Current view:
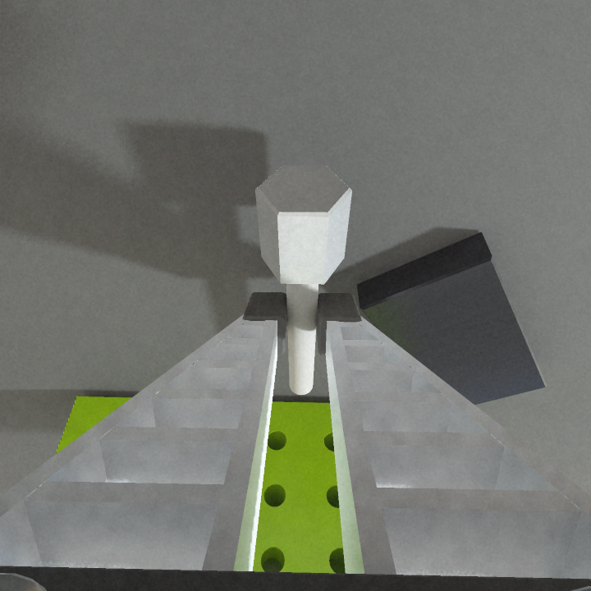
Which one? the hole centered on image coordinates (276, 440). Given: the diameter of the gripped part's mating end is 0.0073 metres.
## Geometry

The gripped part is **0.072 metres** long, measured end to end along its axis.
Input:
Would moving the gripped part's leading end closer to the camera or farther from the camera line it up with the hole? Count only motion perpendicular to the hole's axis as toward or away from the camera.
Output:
closer
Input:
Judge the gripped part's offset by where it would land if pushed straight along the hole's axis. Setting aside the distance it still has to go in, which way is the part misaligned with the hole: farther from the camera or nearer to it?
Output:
Farther
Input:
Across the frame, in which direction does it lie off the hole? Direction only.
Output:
right
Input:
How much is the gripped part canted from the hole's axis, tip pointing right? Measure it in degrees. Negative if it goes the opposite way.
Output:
4
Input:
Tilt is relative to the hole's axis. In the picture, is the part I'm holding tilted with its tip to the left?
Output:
No
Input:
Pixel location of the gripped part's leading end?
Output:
(301, 384)
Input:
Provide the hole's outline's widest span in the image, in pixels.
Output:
20
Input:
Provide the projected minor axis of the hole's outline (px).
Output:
19
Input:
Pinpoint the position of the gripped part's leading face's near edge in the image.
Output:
(300, 394)
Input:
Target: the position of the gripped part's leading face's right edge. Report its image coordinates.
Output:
(312, 385)
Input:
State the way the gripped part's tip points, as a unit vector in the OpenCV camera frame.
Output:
[0.00, 0.64, 0.77]
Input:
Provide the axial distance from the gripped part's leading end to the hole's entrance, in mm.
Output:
39.4
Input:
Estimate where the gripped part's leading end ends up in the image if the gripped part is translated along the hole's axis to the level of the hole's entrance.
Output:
(294, 434)
